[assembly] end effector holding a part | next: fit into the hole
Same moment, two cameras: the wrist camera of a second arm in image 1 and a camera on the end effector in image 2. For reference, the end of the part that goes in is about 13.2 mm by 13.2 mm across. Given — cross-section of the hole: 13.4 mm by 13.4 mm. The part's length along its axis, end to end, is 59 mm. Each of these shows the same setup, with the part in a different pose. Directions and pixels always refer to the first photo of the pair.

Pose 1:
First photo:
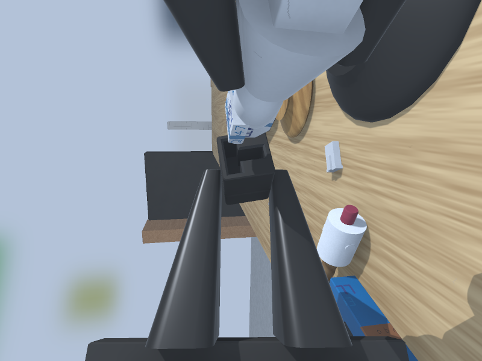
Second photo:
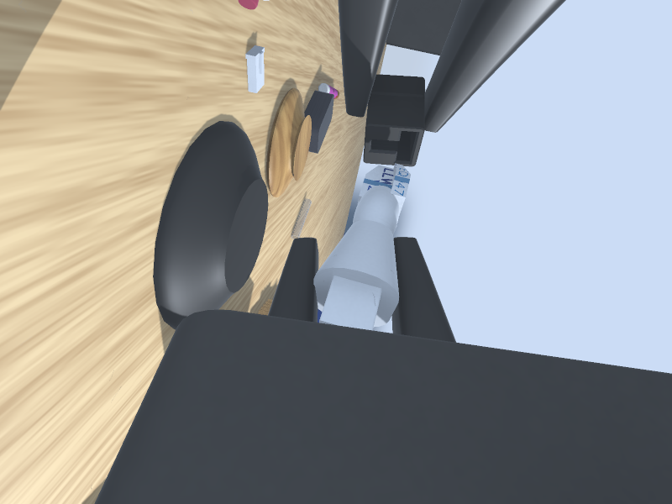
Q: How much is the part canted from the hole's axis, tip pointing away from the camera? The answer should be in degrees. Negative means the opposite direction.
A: 3

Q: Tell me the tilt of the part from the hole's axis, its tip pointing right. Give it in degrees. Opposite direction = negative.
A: -10

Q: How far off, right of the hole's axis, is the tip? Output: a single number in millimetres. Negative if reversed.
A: -0.5

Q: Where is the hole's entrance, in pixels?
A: (245, 153)

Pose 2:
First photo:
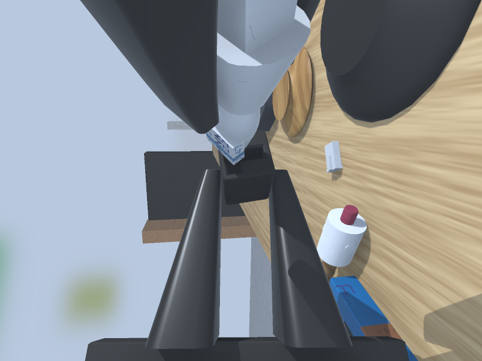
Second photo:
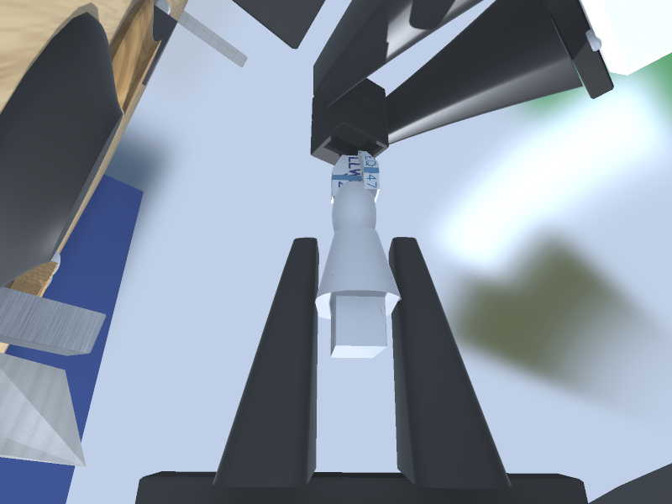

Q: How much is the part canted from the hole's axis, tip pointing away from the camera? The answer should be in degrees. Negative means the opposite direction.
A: -1

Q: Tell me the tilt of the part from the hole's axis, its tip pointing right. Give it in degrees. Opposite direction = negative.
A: 1

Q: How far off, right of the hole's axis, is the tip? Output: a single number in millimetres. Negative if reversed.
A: -3.1

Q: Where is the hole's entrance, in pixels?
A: (245, 153)

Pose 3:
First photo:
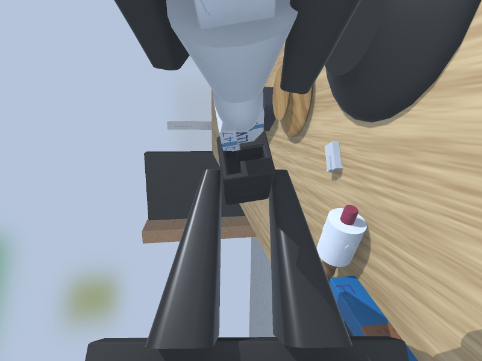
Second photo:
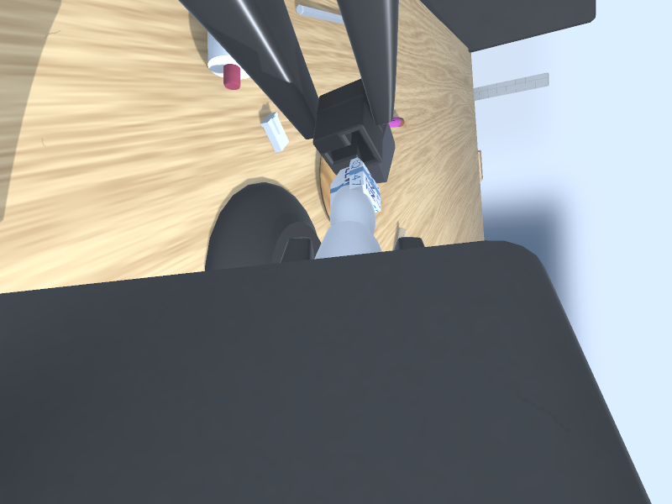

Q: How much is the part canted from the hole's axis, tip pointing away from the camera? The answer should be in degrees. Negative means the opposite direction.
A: 1

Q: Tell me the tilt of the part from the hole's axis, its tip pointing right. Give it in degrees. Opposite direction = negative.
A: 4

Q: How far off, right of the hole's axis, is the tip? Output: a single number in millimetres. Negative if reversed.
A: -1.1

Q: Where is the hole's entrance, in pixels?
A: (245, 153)
